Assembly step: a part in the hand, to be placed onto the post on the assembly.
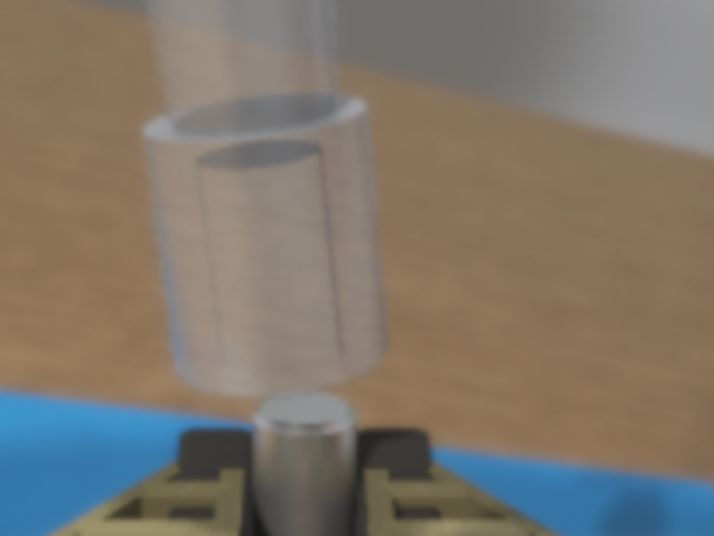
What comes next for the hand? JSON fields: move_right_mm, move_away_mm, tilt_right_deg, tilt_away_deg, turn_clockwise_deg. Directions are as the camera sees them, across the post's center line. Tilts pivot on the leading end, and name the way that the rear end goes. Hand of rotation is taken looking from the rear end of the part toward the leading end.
{"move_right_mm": 1.7, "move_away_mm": 5.9, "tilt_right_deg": 6, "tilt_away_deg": 2, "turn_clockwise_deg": 0}
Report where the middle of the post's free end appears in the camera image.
(304, 407)
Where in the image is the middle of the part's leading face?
(282, 357)
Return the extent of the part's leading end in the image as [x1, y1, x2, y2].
[176, 319, 389, 400]
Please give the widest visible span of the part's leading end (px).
213 px
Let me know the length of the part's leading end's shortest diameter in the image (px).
78 px
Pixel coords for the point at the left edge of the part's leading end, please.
(177, 368)
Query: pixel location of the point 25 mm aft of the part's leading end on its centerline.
(243, 25)
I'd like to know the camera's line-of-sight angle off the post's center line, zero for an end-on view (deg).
68 degrees
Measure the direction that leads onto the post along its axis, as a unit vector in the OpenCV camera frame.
[0.00, 0.97, 0.23]
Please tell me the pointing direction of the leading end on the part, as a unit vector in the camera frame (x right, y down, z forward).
[0.11, 0.96, 0.26]
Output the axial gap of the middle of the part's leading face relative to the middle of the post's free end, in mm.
6.4 mm
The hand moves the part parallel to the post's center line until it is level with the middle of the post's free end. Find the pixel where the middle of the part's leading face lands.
(283, 436)
